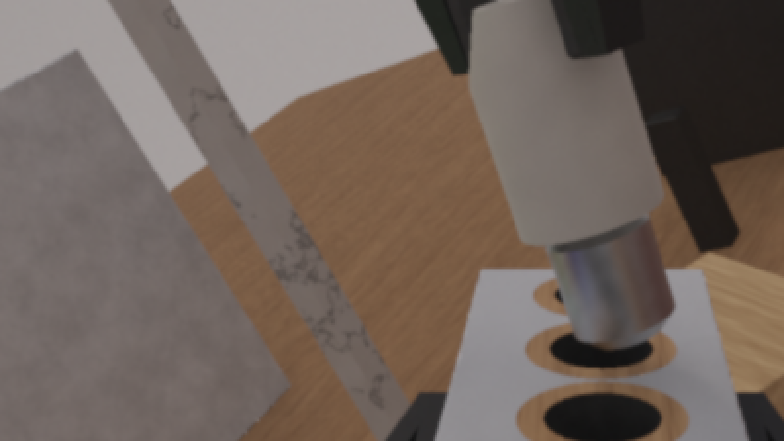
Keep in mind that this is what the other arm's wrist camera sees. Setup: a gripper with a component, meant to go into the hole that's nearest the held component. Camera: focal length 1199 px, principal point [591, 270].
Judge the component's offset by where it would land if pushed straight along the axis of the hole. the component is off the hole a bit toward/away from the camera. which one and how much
toward, 5.5 mm
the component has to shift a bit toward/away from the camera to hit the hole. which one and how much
away, 5.5 mm
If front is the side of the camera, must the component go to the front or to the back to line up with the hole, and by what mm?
To the back, 5.5 mm.
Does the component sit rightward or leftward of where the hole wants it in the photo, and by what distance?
Rightward, 3.2 mm
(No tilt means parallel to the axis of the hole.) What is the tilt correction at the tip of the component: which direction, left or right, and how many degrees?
Left, 17°
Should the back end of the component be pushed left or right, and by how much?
Right, 17°
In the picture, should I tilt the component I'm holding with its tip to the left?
Yes
